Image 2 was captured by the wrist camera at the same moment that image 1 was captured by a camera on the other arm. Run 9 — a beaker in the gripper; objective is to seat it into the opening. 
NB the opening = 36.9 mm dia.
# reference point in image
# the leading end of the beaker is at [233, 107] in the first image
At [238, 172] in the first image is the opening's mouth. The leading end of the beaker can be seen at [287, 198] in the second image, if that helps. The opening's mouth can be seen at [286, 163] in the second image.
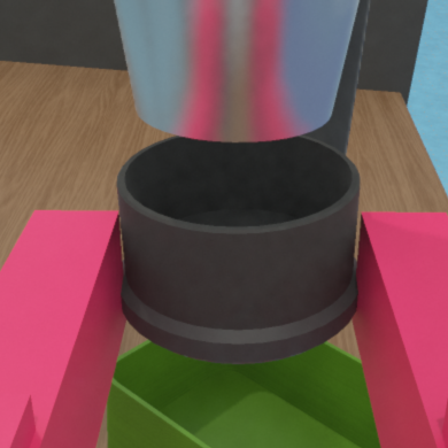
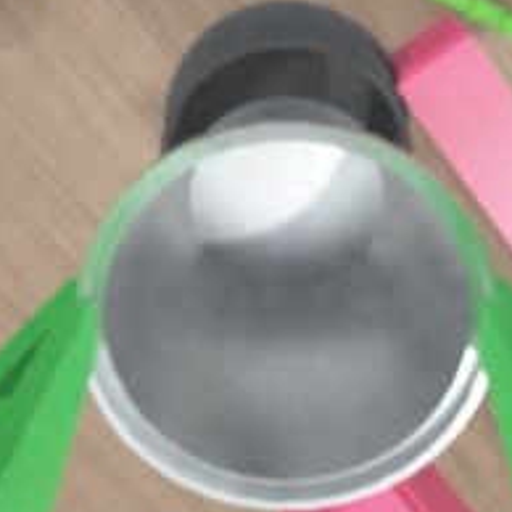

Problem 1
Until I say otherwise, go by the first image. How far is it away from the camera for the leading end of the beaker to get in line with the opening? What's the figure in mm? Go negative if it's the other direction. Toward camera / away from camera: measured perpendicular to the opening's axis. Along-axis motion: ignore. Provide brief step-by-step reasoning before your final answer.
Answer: The first image: leading end at [233, 107], opening at [238, 172]
The second image: leading end at [287, 198], opening at [286, 163]
Let g be the gap along the axis, d the offset away from the first image's camera, and s the offset to the right in the first image
s ≈ -0.6 mm
In the first image it looks 9.9 mm out along the axis: 0.91 g + 0.42 d = 9.9
In the second image it looks 5.0 mm out along the axis: 0.35 g - 0.74 d - 0.57 s = 5.0
Solving: g = 11.3 mm, d = -0.9 mm
Answer: 0.9
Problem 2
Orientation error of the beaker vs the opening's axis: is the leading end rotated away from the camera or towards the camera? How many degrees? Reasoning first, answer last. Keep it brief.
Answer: If it were straight, the beaker would be seen about 70° from end-on
It's seen about 72° from end-on
Its back end leans 72 - 70 = 2° away from the camera, so its leading end points towards the camera
Answer: towards, 2 deg
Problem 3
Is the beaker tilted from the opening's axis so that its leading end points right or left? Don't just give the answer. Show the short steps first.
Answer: Leading end at [233, 107]
10 mm back along its center line: [235, 41]
If it were straight, that would be at [233, 42]
The difference has a component of 2.1 px right
At about 6.77 px/mm, that's 2.1 / 6.77 = 0.3 mm
Its back end leans asin(0.3 / 10) = 2° that way, so its leading end points left
Answer: left
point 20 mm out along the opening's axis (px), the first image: [237, 49]
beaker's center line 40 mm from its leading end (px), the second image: [287, 325]
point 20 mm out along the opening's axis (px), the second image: [286, 214]
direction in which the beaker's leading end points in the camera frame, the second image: [0.00, -0.30, 0.96]
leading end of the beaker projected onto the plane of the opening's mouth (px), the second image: [287, 170]
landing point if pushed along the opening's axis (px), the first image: [234, 174]
